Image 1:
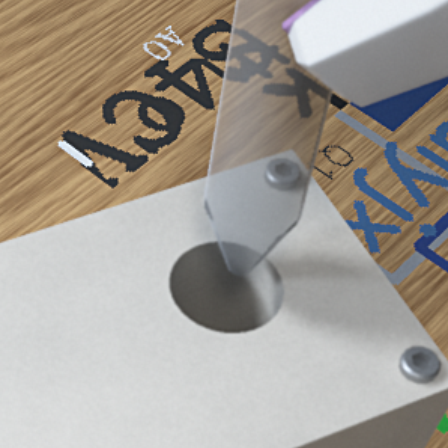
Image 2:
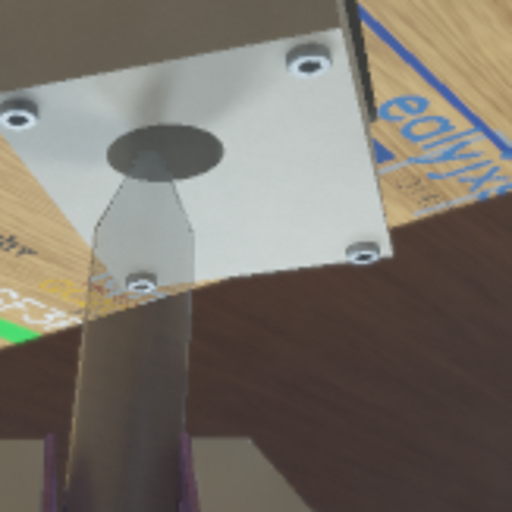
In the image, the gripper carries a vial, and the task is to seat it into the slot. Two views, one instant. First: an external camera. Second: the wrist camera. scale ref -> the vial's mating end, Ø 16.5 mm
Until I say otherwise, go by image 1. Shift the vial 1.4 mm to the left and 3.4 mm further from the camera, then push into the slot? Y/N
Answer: No. That move goes the wrong way. Tilt the vial's tail end 3° to the right and 6° nearer to the camera, pivoting on its tip. Move the vial 1.4 mm to the left and 3.4 mm nearer to the camera. Then slide it straight in.
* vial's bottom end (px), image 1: (239, 267)
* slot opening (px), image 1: (226, 286)
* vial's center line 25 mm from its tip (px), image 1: (262, 156)
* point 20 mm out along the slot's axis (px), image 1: (246, 210)
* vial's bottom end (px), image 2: (151, 156)
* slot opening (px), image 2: (165, 154)
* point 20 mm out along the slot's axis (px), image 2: (171, 261)
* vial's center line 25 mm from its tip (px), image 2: (139, 293)
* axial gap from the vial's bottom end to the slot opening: 1.8 mm
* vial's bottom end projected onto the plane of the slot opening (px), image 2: (150, 147)
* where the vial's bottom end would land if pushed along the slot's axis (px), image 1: (237, 273)
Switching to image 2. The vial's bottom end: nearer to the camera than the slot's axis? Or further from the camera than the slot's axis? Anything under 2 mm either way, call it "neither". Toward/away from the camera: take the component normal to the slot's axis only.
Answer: nearer
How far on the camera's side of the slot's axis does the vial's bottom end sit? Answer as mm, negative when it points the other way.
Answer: 2.8
